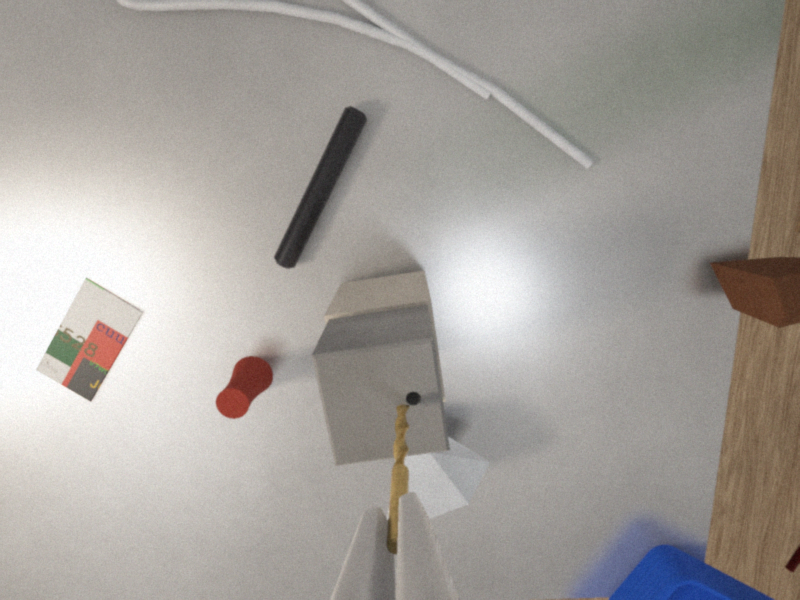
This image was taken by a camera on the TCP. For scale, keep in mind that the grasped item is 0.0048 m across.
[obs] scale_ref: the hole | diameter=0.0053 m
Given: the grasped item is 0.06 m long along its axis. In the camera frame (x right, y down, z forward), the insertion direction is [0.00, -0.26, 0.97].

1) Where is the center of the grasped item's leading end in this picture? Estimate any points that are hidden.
(403, 407)
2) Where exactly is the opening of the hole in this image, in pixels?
(413, 398)
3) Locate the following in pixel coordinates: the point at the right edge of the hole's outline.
(421, 398)
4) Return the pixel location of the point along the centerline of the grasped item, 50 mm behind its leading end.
(398, 515)
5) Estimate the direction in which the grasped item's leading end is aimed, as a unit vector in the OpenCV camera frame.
[0.03, -0.32, 0.95]
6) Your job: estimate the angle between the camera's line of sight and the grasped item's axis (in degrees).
31.3°
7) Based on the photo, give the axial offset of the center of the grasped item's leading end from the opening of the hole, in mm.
3 mm
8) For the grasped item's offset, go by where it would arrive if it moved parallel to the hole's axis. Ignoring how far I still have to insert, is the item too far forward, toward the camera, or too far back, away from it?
It's too far back.
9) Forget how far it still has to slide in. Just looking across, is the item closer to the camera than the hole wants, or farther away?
farther away
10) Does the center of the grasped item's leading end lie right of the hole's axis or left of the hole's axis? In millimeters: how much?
left, 4 mm
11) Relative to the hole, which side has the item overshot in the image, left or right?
Left
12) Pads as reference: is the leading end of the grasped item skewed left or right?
right
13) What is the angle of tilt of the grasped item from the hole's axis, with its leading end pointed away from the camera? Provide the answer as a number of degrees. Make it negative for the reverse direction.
-3.9
